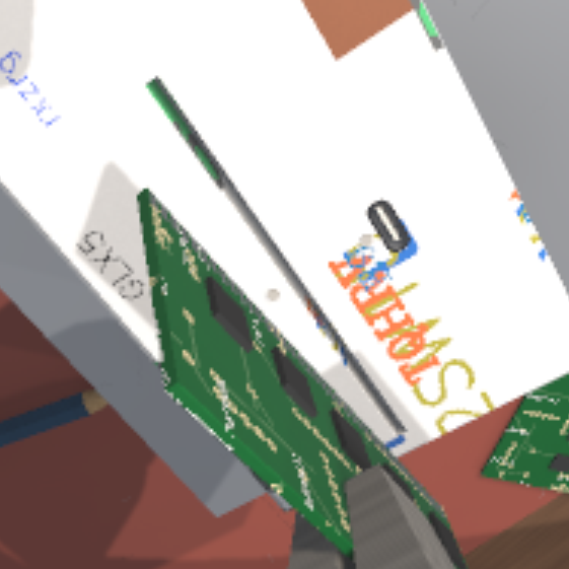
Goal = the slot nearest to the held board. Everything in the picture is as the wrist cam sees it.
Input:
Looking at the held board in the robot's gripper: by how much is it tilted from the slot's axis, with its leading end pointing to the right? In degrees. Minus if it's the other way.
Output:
-6
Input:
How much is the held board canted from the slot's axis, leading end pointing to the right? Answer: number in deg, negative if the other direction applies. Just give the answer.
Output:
-6
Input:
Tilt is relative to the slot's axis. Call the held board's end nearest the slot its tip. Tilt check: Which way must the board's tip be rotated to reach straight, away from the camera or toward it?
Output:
The tip must be rotated 3° away from the camera.
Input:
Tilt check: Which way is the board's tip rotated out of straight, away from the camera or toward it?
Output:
The tip is rotated 3° toward the camera.
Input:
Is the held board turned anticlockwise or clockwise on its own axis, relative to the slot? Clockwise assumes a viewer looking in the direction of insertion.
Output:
Anticlockwise
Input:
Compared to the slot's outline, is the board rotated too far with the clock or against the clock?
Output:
against
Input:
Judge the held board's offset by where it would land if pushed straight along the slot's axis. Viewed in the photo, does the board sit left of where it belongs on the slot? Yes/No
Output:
No
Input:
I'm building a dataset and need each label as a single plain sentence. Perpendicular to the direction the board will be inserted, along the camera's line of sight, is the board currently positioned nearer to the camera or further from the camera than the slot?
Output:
It is positioned further from the camera.
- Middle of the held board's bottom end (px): [314, 375]
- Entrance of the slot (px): [294, 282]
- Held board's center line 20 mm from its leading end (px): [343, 465]
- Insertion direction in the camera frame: [-0.04, -0.67, 0.74]
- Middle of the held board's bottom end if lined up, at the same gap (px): [306, 364]
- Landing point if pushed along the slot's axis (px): [301, 292]
